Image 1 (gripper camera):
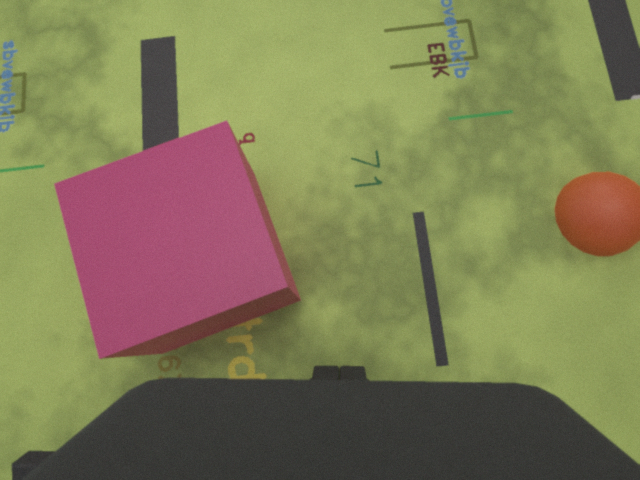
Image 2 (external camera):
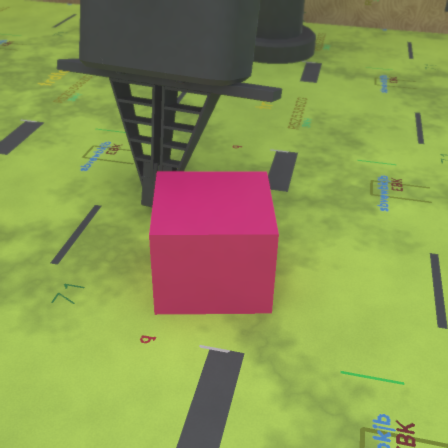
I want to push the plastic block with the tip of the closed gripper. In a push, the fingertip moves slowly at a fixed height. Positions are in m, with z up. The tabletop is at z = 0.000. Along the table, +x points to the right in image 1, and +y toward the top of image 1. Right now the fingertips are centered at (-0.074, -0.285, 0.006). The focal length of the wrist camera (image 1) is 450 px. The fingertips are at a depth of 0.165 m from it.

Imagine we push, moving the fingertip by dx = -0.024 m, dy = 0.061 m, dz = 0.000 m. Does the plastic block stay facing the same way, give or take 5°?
No.

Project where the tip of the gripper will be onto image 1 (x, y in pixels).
(276, 217)
